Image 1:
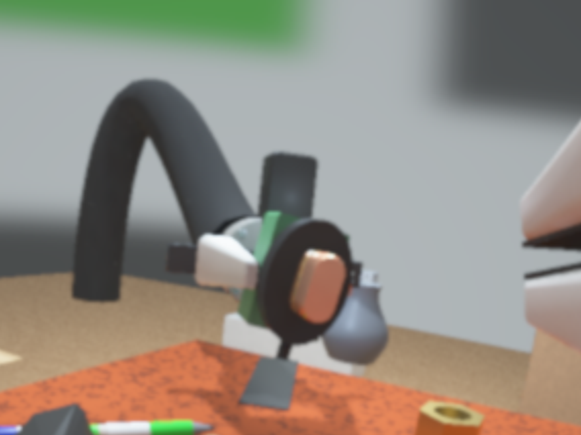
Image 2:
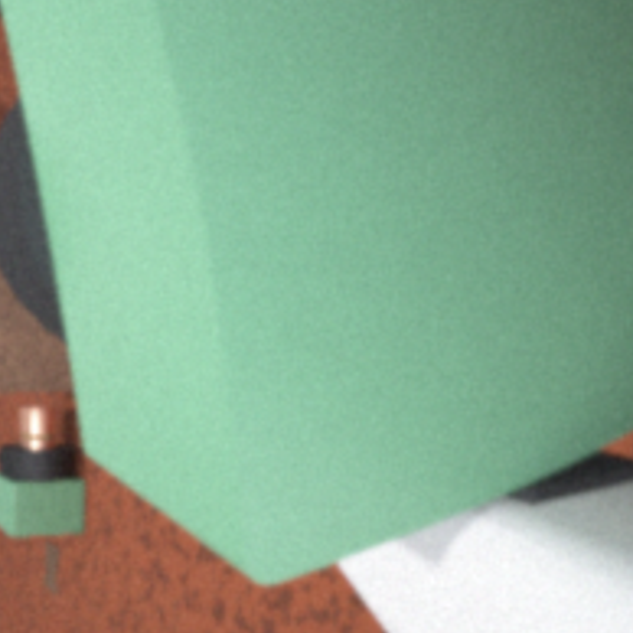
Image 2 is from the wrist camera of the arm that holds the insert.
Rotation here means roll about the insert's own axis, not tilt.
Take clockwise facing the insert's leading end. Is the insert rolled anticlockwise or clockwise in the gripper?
Clockwise

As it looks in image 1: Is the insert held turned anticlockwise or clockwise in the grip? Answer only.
Clockwise

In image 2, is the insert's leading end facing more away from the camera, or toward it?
Away
